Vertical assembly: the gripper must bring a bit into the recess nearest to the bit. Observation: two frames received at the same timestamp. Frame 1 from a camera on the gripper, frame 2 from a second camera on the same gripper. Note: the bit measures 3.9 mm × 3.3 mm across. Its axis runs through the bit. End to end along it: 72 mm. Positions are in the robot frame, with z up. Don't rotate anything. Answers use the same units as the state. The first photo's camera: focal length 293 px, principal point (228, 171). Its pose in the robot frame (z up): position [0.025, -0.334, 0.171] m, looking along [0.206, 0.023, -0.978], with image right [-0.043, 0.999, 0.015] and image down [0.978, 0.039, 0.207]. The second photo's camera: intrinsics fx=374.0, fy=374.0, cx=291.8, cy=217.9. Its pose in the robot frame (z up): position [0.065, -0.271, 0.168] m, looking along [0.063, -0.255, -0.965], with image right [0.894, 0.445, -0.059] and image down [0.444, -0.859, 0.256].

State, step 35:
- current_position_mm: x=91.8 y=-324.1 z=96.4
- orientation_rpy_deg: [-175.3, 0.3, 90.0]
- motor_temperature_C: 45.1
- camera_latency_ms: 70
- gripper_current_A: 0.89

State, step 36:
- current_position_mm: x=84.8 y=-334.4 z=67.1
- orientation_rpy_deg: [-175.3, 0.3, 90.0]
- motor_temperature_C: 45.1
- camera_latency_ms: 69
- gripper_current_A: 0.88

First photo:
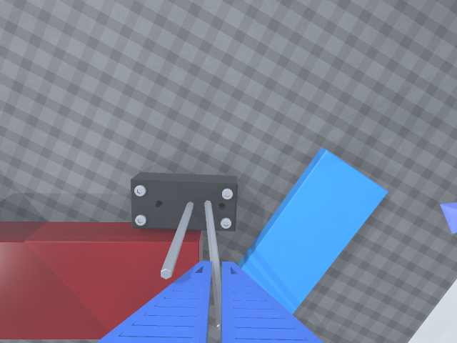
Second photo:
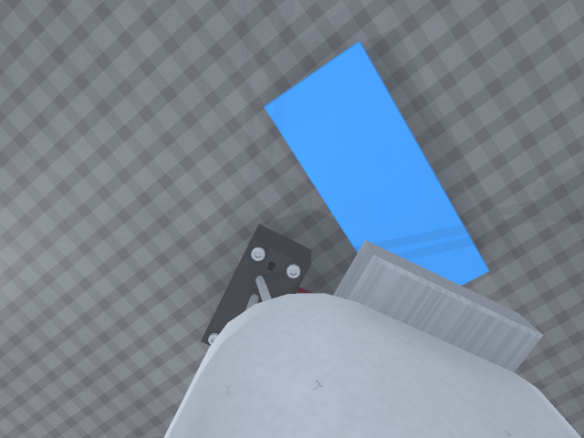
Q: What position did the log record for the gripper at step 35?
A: x=91.8 y=-324.1 z=96.4

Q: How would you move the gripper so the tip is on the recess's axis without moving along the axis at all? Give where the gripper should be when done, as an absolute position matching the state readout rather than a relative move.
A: x=86.7 y=-326.8 z=67.1

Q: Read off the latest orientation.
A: [-175.3, 0.3, 90.0]
